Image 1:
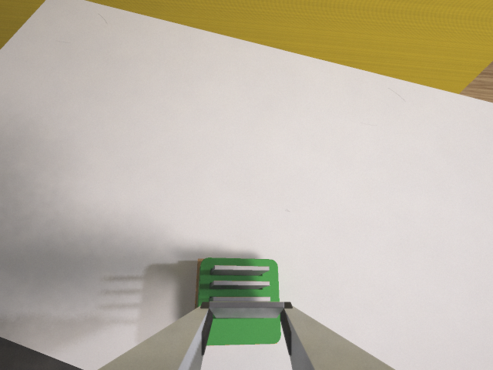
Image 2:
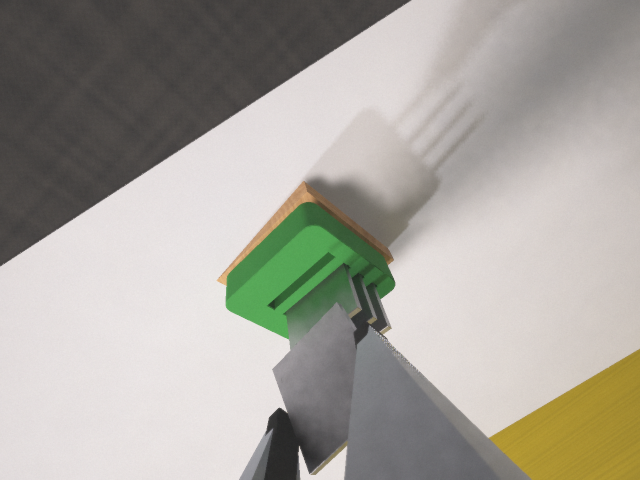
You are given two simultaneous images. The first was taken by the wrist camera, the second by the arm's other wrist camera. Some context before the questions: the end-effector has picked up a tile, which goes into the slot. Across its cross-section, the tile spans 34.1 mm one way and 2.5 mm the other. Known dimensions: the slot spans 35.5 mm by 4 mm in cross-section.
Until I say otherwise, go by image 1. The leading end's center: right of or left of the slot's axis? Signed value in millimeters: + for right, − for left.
1.8
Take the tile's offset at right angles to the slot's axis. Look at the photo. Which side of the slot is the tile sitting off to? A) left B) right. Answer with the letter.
B
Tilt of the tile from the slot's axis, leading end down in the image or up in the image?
down
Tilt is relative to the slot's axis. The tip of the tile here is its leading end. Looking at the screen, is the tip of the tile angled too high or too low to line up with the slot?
Too low
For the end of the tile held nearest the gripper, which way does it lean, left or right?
left
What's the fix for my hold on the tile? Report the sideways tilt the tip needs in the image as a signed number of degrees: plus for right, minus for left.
-10.5°
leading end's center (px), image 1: (246, 315)
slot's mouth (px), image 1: (236, 314)
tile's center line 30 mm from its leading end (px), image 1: (246, 307)
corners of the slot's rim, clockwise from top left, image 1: (208, 311), (263, 311), (263, 317), (208, 318)
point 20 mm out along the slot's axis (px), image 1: (241, 315)
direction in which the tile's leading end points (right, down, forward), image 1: [0.00, 0.52, 0.85]
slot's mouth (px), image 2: (300, 282)
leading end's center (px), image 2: (305, 337)
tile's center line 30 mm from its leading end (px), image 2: (342, 414)
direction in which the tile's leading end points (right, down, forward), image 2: [-0.38, -0.54, 0.75]
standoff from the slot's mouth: 25.8 mm
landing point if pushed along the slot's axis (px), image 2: (297, 285)
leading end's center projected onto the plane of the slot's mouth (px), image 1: (239, 314)
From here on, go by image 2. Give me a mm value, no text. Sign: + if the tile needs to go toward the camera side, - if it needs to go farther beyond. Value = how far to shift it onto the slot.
1.2
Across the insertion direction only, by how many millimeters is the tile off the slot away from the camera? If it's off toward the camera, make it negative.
+1.2 mm
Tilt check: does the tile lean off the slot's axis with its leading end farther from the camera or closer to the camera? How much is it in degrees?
farther, 0.6°
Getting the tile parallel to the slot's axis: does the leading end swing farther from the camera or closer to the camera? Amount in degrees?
closer, 0.6°
